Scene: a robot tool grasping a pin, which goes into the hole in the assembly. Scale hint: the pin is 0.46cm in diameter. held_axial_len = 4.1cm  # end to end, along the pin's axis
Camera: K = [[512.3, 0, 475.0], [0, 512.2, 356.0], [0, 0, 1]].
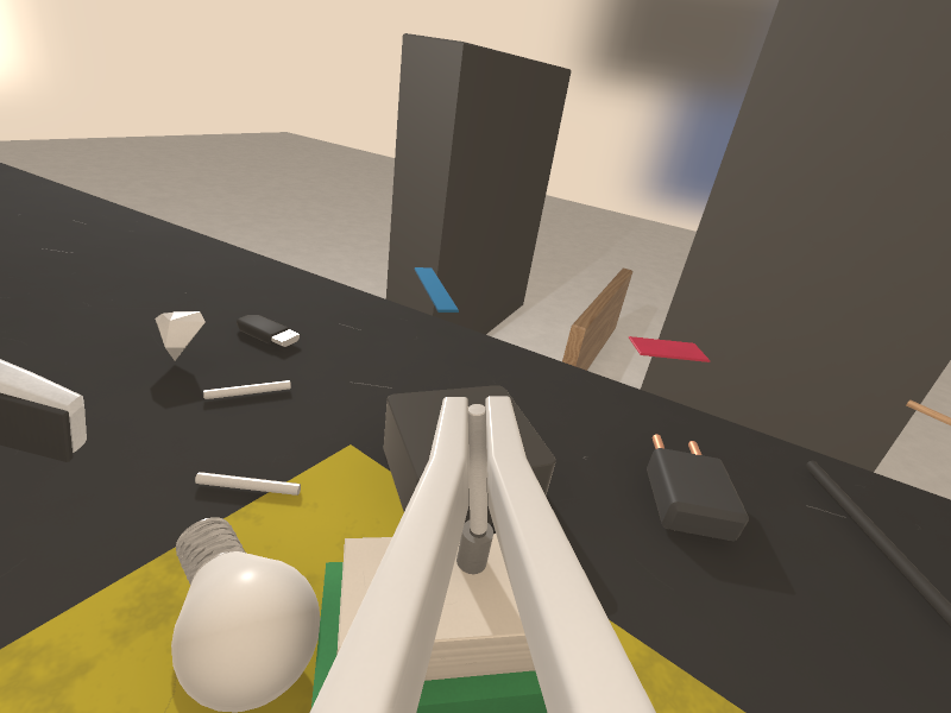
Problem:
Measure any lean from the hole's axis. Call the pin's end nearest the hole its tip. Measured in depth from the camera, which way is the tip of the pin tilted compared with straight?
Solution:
Away from the camera

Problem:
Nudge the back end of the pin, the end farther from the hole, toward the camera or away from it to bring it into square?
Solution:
Away from it

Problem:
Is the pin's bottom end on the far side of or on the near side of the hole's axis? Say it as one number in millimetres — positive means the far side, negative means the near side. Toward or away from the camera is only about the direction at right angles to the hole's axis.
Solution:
0

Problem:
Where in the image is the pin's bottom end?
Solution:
x=478, y=528

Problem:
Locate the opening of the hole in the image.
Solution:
x=477, y=531

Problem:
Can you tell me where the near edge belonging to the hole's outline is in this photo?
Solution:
x=476, y=537

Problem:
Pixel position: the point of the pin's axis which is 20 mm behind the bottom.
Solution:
x=477, y=474

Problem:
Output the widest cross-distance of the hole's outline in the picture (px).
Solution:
18

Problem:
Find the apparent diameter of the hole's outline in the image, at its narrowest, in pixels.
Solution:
13

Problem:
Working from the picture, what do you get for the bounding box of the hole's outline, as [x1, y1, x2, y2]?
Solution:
[469, 524, 486, 538]

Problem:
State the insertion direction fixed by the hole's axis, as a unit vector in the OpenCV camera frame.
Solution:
[-0.14, 0.86, 0.48]

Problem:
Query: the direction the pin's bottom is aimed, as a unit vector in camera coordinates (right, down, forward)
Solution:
[0.01, 0.86, 0.52]

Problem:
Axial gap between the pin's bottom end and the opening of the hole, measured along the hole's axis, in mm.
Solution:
2 mm

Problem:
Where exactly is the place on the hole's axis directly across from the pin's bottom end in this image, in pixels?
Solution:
x=478, y=527

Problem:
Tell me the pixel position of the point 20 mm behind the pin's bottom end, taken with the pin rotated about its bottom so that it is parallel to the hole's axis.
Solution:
x=490, y=473

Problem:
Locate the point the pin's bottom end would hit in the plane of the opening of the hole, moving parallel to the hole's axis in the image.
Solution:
x=477, y=532

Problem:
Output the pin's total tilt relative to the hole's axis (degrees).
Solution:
9
